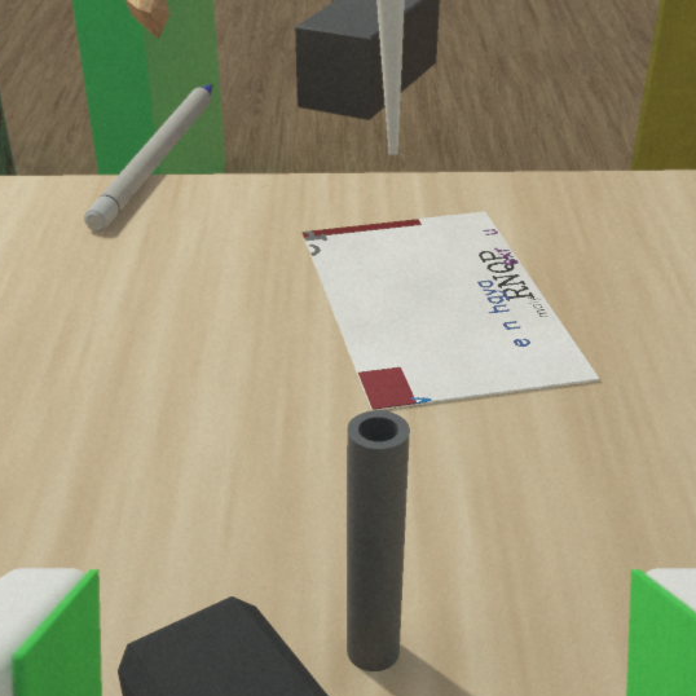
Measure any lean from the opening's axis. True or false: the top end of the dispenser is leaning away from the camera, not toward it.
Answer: True
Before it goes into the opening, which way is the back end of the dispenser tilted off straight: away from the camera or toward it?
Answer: The back end is tilted 12.1° away from the camera.
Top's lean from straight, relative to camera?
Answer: 12.1° away from the camera.
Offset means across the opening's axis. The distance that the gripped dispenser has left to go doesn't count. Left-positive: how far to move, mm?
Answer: 1.1 mm
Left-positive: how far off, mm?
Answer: -1.1 mm
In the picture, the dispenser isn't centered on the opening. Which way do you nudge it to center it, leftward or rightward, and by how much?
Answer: Leftward, 1.1 mm
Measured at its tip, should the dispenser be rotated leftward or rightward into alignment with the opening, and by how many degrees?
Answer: Leftward, 2.7°
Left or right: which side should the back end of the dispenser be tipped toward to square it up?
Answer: Right
